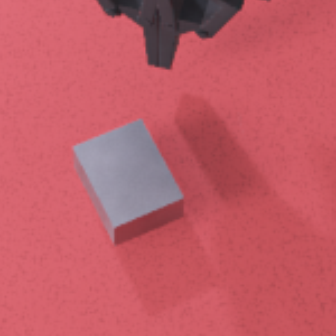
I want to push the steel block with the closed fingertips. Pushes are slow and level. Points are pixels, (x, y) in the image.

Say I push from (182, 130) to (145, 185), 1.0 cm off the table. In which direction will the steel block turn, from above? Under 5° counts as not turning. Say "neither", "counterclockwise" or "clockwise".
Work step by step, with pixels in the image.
In the image, it goes mostly down.
The center of mass is at (128, 181).
The push's line passes right of the center of mass.
Pushing down, right of the center of mass, turns it clockwise.
Answer: clockwise
